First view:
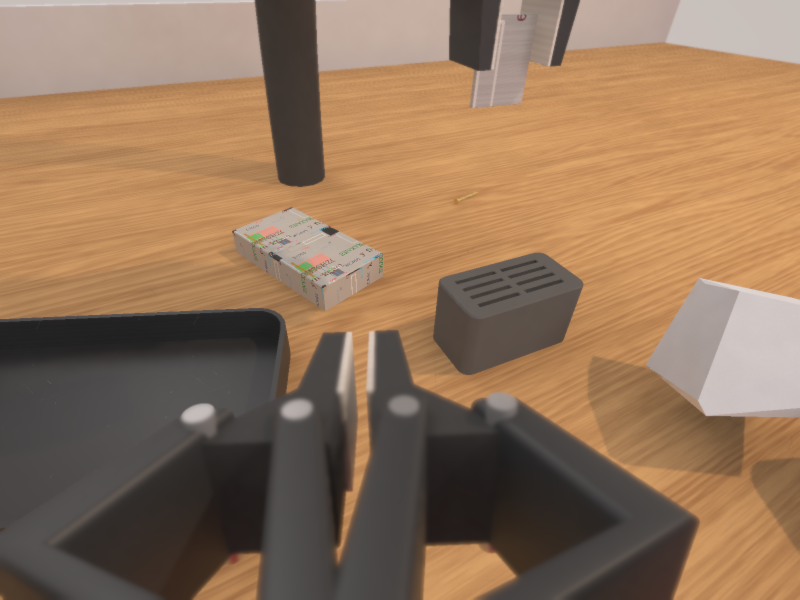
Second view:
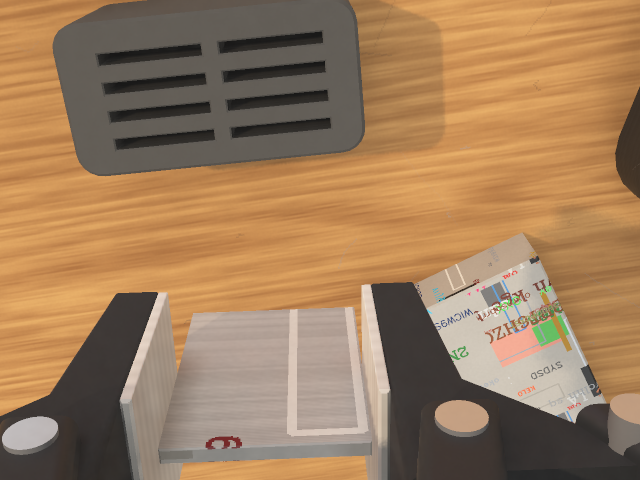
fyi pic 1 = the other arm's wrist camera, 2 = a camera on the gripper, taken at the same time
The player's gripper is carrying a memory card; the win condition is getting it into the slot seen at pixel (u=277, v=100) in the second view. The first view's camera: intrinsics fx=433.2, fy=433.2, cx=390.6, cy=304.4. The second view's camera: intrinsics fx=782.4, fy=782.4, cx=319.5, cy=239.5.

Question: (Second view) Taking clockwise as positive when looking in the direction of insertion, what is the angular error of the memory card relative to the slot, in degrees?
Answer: 4°
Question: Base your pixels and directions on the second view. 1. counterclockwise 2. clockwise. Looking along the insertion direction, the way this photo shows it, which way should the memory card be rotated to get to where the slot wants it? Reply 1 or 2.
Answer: 1
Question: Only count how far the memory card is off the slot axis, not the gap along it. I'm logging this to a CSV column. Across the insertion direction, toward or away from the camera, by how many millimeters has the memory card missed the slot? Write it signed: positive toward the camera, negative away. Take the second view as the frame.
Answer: -12.6
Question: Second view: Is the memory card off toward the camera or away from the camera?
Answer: away from the camera
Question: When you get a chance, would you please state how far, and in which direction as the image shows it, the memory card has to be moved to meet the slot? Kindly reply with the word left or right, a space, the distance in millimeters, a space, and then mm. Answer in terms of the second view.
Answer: left 2.6 mm
